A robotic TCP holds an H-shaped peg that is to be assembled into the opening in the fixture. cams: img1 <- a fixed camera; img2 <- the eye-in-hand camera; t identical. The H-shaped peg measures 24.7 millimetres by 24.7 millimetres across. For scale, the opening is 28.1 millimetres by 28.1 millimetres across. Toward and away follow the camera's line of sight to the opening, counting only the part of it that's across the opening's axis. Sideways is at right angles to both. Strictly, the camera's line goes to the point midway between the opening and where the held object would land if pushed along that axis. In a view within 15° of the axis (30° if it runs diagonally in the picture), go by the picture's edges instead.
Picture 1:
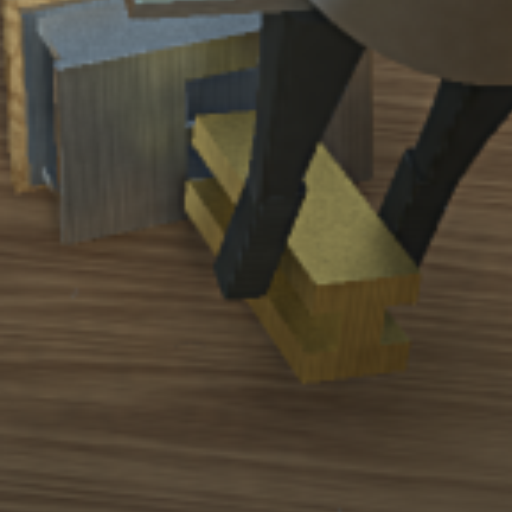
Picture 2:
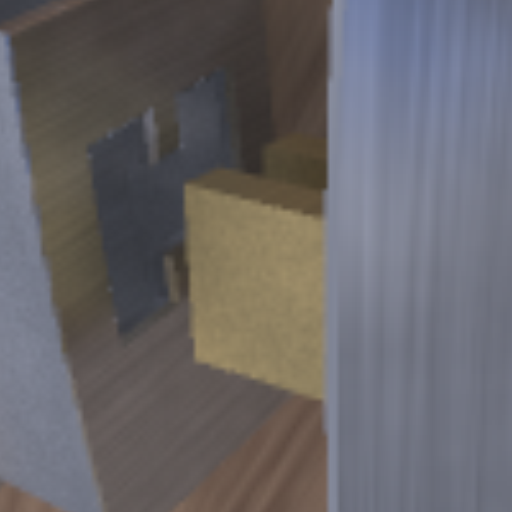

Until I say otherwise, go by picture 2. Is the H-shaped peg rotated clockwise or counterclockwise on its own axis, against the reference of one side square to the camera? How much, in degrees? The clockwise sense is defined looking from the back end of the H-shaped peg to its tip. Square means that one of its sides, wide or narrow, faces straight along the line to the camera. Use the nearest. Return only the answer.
28° counterclockwise
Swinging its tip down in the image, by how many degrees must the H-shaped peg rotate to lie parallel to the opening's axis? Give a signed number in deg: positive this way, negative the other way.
-1
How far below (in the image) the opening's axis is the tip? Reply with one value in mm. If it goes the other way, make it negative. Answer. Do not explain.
2.5
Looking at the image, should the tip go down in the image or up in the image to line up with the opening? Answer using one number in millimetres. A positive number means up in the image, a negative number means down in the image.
2.5
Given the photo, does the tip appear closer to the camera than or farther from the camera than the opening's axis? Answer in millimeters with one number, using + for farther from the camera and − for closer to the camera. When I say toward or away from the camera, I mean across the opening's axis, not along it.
5.4
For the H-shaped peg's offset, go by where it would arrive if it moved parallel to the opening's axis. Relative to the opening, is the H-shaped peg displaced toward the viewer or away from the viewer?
Away from the viewer
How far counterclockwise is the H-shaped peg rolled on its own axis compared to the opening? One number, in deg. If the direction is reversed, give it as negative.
-8
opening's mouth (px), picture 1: [245, 123]
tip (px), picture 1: [238, 157]
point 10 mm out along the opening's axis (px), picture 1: [260, 144]
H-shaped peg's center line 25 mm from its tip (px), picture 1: [279, 213]
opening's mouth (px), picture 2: [176, 203]
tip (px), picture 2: [245, 242]
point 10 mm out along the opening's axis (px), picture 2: [234, 220]
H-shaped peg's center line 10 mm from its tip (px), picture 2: [305, 259]
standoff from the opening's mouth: 9.0 mm
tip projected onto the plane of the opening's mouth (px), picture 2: [193, 227]
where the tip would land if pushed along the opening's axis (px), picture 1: [225, 138]
